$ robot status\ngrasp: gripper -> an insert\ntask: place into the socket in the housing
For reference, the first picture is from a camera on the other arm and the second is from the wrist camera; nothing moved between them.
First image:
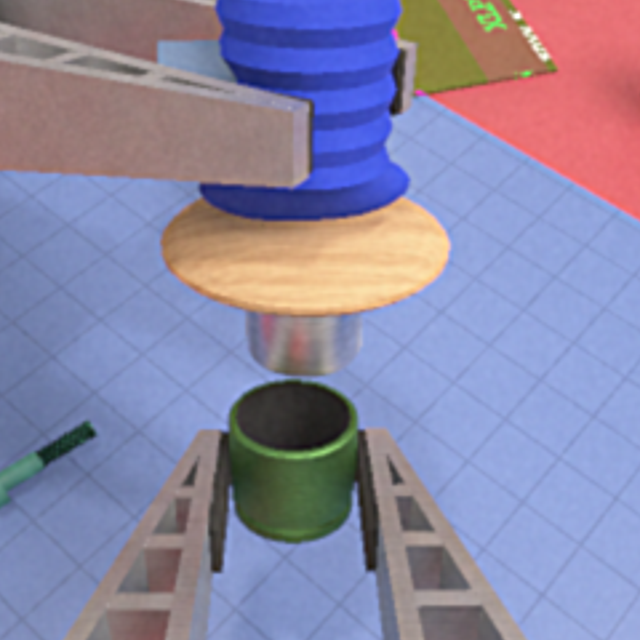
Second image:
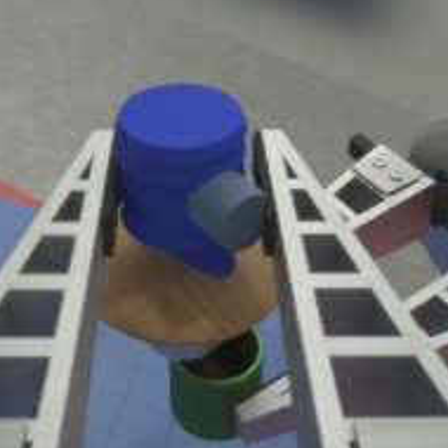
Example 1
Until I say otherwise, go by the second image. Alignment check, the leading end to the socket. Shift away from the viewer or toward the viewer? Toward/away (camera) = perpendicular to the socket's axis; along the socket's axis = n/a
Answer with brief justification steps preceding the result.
The second image: leading end at [183, 326], socket at [216, 345]
The first image: leading end at [303, 346], socket at [293, 414]
Let g be the gap along the axis, d the offset away from the second image's camera, and s the offset to the right in the second image
s ≈ -8.6 mm
In the second image it looks 4.3 mm out along the axis: 0.66 g + 0.75 d + 0.02 s = 4.3
In the first image it looks 13.3 mm out along the axis: 0.8 g - 0.31 d - 0.52 s = 13.3
Solving: g = 10.0 mm, d = -2.8 mm
=> away
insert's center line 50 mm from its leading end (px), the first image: [307, 80]
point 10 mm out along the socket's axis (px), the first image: [293, 372]
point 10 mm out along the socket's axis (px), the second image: [216, 318]
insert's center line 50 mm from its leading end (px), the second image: [181, 165]
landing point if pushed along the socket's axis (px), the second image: [183, 353]
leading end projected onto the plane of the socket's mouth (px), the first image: [303, 388]
